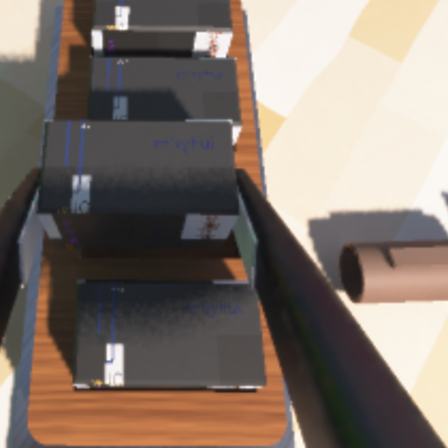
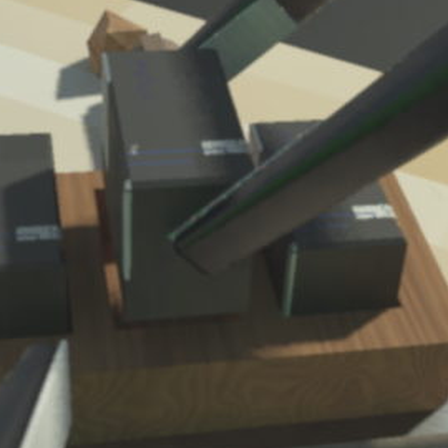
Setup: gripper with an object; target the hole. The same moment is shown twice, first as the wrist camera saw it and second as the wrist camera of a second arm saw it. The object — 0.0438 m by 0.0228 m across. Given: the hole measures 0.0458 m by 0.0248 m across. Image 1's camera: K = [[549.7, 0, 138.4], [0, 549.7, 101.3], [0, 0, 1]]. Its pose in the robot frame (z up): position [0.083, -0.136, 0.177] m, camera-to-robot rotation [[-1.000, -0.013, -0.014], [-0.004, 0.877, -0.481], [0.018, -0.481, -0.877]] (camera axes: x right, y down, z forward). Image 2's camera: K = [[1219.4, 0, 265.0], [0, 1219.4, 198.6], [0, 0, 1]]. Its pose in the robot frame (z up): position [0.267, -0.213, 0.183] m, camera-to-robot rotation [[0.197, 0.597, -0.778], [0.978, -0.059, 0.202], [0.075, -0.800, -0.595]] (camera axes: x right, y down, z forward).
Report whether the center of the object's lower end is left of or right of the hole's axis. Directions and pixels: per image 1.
left
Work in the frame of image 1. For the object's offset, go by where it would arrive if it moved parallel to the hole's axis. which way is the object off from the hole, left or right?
left
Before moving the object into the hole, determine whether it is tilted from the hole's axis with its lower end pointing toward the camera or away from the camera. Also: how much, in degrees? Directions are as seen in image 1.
0°
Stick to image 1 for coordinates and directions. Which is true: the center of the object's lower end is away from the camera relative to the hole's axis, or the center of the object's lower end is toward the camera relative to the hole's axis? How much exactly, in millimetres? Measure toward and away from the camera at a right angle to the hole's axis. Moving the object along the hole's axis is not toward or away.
1 mm toward
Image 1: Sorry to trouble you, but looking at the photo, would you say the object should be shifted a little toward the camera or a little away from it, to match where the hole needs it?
away
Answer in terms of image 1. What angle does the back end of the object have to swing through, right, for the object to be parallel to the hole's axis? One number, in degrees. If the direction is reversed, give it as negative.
1
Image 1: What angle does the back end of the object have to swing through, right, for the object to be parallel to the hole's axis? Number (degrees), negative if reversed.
1
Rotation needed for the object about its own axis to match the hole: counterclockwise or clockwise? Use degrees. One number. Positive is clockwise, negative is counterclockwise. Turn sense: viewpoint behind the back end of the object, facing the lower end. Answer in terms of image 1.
0
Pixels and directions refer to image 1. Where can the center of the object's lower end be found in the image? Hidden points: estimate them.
x=138, y=207
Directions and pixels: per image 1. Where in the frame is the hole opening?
x=162, y=215
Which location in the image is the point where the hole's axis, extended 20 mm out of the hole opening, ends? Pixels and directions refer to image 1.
x=166, y=191
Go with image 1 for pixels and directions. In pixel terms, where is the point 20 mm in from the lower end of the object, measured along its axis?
x=138, y=182
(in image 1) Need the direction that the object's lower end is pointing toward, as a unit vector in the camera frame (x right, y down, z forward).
[0.00, 0.48, 0.88]
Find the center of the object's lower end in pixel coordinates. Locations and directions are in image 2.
x=170, y=244
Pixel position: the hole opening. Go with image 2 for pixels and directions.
x=163, y=250
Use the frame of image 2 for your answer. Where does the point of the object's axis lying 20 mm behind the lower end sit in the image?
x=173, y=162
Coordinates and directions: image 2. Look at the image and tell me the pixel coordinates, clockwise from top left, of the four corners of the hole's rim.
x=93, y=188, x=205, y=182, x=242, y=320, x=114, y=330
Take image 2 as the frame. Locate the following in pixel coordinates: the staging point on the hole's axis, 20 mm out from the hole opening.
x=166, y=171
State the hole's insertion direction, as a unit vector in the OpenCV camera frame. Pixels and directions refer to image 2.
[-0.08, 0.80, 0.59]
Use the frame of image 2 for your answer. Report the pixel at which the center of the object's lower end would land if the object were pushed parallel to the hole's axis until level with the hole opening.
x=169, y=272
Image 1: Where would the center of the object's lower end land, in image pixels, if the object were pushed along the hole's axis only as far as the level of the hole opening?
x=137, y=215
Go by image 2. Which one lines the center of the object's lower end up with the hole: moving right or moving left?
left
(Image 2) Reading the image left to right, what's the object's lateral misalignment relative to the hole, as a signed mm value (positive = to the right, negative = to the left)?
+1 mm
